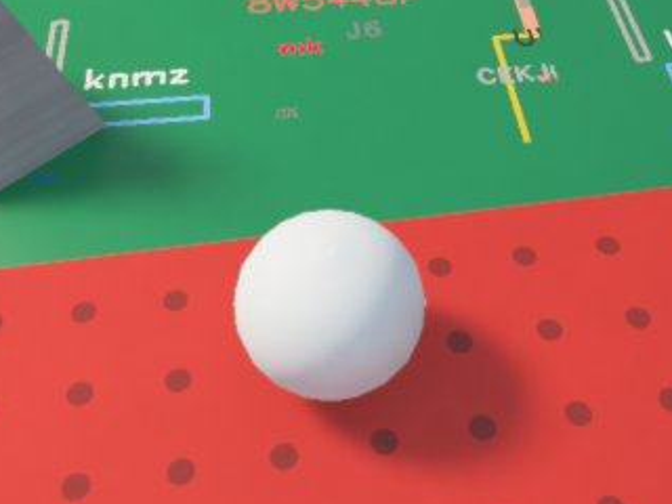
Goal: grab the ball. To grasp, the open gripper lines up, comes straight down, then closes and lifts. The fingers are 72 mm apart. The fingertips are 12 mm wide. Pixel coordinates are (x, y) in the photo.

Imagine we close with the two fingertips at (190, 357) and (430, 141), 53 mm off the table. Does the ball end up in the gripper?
No
